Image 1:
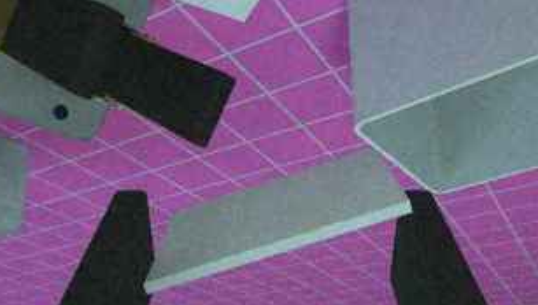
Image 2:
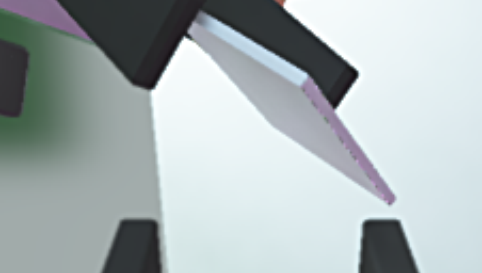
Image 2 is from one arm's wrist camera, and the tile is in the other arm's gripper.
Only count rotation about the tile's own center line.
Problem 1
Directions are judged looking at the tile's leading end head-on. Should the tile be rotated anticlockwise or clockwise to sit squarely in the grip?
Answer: anticlockwise

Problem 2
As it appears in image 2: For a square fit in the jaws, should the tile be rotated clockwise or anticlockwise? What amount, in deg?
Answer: 19 deg anticlockwise
